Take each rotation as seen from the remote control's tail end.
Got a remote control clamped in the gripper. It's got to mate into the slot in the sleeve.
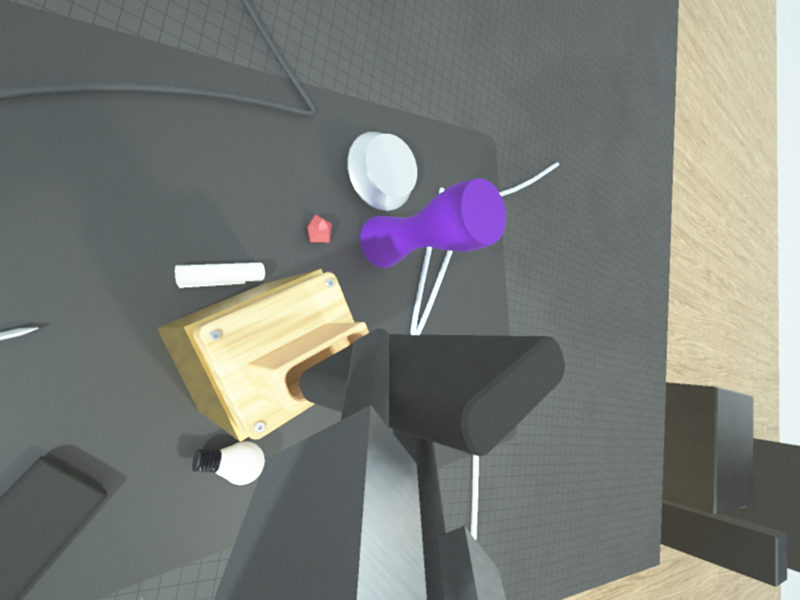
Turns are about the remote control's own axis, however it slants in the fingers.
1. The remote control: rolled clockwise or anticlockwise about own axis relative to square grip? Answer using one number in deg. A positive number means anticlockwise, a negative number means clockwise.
-15

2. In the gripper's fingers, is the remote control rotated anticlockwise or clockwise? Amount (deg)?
15° clockwise

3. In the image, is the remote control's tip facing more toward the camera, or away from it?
Away
